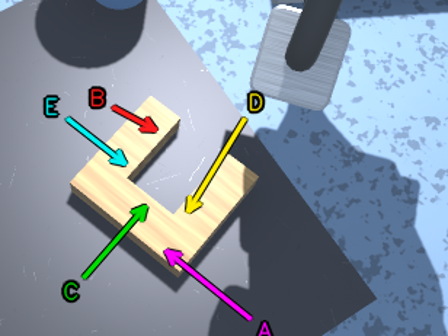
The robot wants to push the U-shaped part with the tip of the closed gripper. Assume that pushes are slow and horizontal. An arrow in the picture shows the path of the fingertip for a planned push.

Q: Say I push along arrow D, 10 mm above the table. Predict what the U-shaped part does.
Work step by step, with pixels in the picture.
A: The push goes from [244, 119] to [188, 210].
In the picture, it goes mostly down.
The center of mass is at [158, 189].
The push's line passes right of the center of mass.
Pushing down, right of the center of mass, turns it clockwise.
Answer: It slides, and turns clockwise by about 30° (seen from above).
